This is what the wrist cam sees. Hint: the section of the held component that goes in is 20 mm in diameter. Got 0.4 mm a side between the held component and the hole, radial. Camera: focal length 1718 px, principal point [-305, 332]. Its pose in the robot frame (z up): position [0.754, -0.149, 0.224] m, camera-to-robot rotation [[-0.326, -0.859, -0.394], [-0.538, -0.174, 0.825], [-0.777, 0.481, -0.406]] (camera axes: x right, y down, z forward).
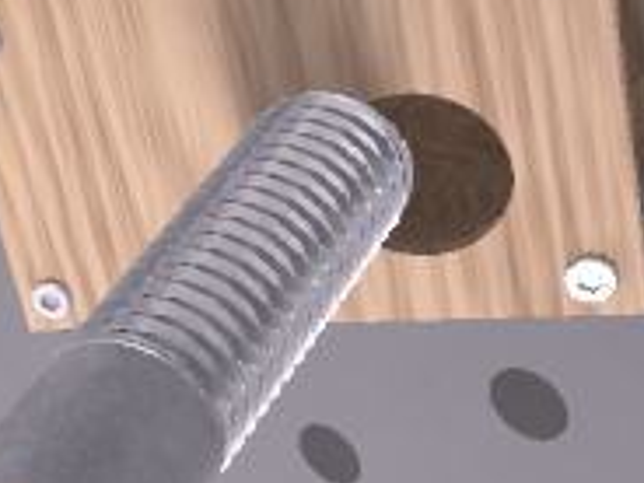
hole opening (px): [415, 176]
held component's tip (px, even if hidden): [330, 163]
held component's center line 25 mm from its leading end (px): [247, 270]
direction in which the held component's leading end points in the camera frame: [0.59, -0.53, 0.61]
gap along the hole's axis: 1.2 mm
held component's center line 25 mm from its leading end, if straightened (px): [271, 266]
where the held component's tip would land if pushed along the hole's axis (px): [333, 158]
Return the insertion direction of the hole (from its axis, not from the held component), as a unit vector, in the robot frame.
[0.00, 0.38, -0.92]
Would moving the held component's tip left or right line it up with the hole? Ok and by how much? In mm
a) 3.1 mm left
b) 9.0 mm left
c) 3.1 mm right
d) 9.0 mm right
d
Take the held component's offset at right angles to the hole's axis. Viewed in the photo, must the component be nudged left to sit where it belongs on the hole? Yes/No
No
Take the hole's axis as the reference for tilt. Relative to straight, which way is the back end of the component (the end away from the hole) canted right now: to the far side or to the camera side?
Far side
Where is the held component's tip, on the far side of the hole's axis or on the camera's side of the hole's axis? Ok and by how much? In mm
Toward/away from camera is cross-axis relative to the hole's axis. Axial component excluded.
2.2 mm to the far side
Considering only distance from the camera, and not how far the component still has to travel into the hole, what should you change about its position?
Move it closer to the camera
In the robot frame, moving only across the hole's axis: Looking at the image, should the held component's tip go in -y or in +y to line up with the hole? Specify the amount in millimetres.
8.1 mm -y
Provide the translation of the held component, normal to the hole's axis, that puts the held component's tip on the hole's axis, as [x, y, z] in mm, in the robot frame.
[-3.1, -8.1, -3.4]
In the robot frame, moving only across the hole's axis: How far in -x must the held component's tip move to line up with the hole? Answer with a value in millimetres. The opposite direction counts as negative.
3.1
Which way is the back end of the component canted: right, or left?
It's canted left.
